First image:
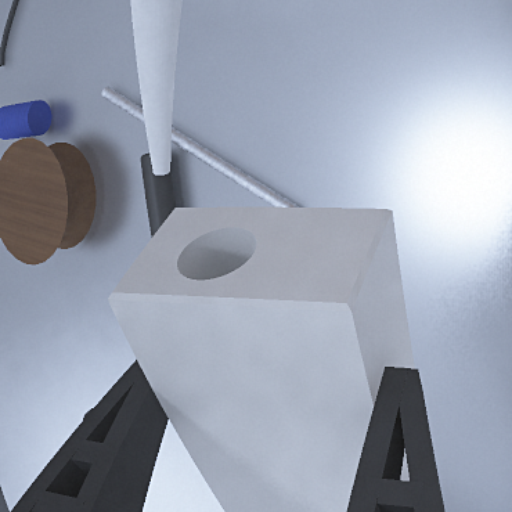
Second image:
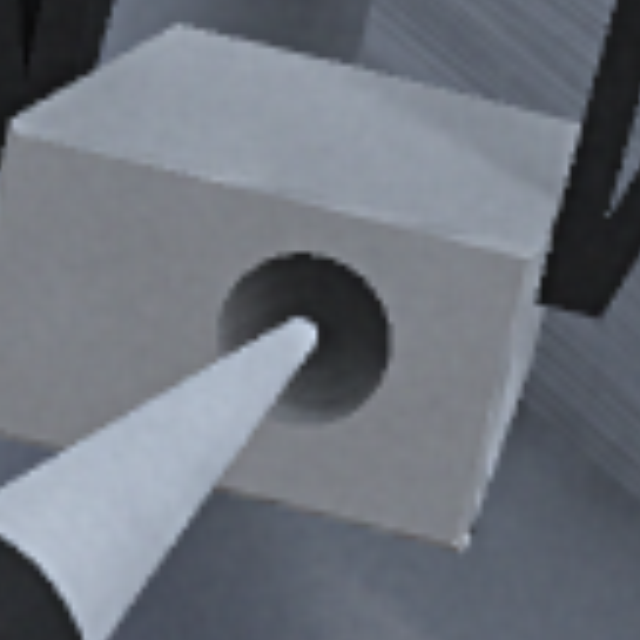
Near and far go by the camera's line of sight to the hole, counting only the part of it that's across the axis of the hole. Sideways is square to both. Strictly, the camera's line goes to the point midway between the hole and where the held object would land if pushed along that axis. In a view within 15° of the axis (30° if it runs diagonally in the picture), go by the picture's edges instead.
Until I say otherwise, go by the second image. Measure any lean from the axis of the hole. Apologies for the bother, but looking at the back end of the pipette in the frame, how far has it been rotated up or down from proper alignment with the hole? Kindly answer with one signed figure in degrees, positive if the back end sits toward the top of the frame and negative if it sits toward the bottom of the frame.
-4°
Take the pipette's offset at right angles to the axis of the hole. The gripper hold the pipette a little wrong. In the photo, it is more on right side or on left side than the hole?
Right side
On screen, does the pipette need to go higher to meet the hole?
No
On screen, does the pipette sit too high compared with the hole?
Yes
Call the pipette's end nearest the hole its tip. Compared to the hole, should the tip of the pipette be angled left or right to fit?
Left.
